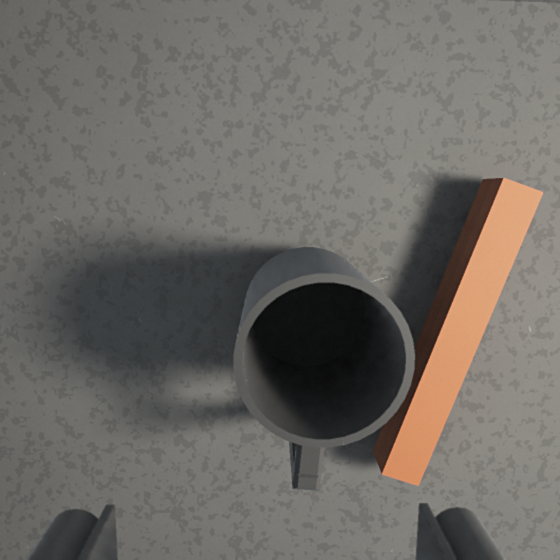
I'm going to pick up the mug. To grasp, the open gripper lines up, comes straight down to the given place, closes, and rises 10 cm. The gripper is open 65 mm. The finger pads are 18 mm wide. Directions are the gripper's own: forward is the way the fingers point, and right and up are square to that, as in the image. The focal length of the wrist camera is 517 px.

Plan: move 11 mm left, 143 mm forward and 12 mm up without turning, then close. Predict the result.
It's held firmly, and lifts cleanly.
